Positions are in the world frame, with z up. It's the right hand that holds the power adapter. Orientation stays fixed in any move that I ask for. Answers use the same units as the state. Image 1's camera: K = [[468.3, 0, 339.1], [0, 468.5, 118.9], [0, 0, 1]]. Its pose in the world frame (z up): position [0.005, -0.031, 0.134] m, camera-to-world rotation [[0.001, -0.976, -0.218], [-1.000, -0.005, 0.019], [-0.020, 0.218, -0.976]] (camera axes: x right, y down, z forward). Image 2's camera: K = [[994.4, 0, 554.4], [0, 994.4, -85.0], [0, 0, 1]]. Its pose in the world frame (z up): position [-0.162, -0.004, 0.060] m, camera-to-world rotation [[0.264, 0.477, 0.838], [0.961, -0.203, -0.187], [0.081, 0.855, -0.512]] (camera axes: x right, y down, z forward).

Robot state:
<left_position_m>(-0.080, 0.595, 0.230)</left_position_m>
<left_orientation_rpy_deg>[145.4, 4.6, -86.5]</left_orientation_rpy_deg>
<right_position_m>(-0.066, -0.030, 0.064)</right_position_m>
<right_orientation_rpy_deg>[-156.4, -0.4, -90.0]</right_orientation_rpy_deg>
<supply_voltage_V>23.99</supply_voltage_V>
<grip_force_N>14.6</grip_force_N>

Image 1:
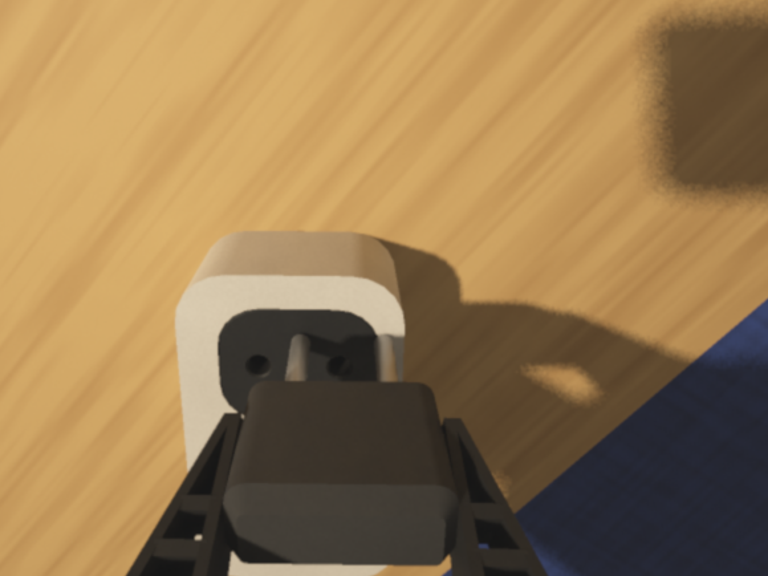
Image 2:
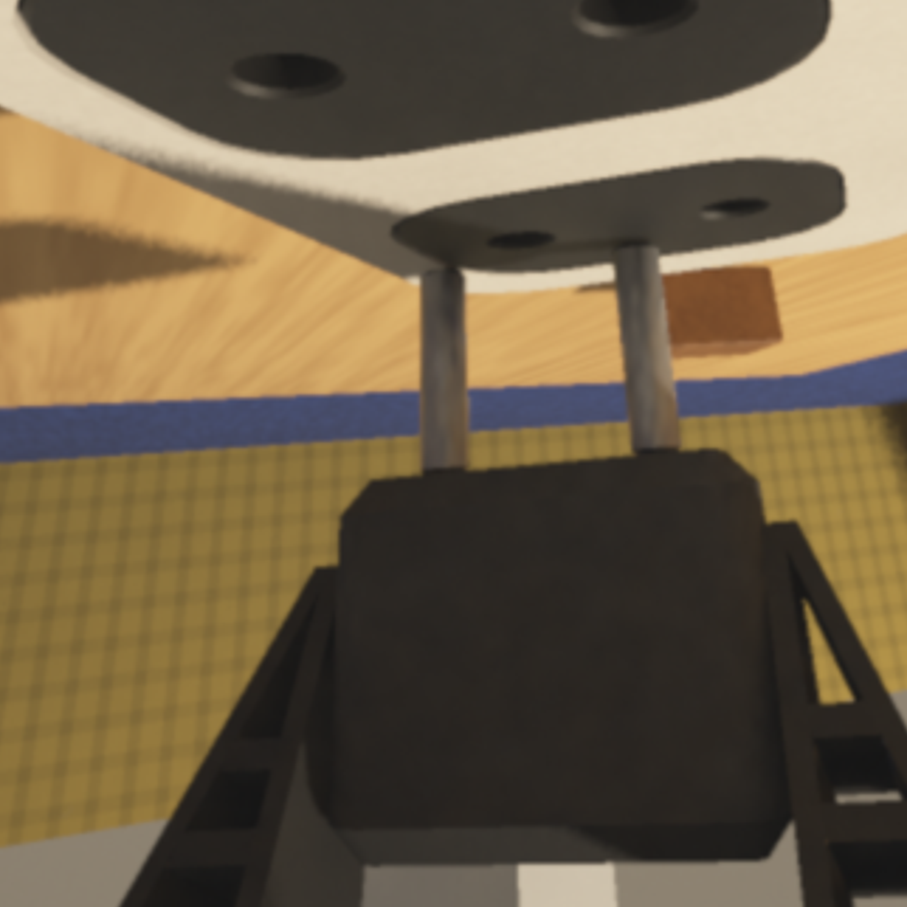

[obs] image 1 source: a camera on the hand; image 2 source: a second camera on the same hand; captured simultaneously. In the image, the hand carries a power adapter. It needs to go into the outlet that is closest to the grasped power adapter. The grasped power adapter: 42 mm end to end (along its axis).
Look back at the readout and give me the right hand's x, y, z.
(-0.066, -0.030, 0.064)
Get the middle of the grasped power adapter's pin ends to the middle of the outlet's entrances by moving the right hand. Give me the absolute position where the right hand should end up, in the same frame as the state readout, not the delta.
(-0.073, -0.020, 0.064)
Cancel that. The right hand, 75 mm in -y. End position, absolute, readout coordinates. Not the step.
(-0.066, -0.105, 0.064)
